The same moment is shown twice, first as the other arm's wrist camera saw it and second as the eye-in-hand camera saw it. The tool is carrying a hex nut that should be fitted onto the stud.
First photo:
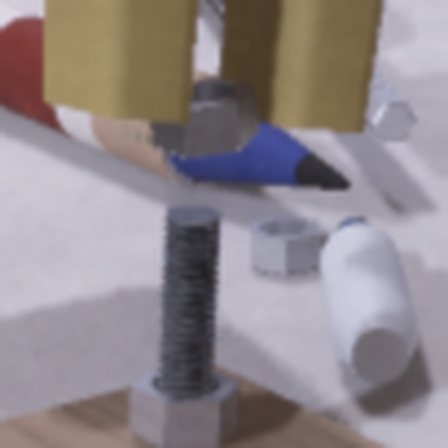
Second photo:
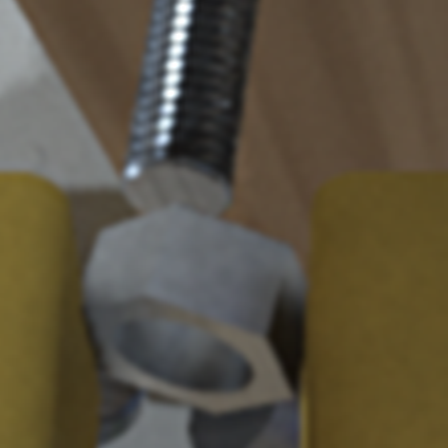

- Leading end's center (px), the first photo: [206, 142]
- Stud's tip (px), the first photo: [193, 213]
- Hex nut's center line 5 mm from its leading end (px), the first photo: [201, 94]
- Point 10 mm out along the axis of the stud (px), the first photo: [197, 114]
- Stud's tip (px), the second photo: [176, 195]
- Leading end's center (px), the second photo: [212, 266]
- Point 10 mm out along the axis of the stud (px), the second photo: [149, 365]
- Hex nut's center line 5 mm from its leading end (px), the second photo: [183, 355]
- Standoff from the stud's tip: 6.2 mm
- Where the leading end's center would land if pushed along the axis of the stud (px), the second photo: [227, 159]
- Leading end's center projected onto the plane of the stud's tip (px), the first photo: [203, 201]
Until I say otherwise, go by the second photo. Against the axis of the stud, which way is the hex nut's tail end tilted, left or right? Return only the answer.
Left
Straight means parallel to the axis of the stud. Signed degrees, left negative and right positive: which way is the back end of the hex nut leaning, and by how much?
-8.7°
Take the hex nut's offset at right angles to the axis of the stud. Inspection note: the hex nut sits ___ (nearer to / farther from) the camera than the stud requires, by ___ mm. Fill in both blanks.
Nearer to, 4.0 mm
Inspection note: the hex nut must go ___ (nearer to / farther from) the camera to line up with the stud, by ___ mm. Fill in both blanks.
Farther from, 4.0 mm
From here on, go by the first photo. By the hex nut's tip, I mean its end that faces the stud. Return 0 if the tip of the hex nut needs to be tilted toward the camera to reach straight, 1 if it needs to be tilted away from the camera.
0
